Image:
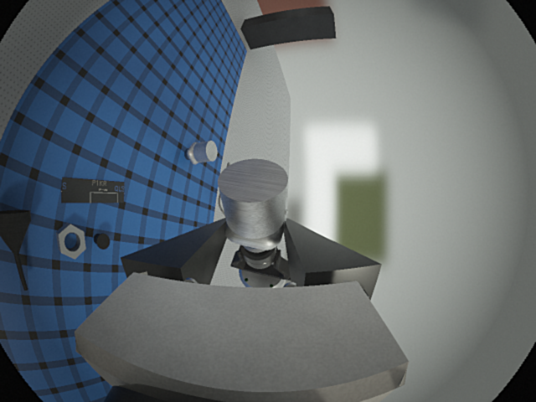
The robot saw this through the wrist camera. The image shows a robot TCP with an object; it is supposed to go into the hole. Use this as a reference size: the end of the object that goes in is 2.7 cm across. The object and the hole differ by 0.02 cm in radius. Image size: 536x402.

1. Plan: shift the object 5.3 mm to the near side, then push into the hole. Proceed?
Not yet. That move goes the wrong way. Tilt the object's rear end 4° left and 8° to the near side, pivoting on its tip. Move the object 5.3 mm to the far side. Then slide it straight in.
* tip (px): (257, 239)
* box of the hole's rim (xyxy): [243, 231, 271, 256]
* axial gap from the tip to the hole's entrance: 19.9 mm
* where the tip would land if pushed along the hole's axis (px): (258, 248)
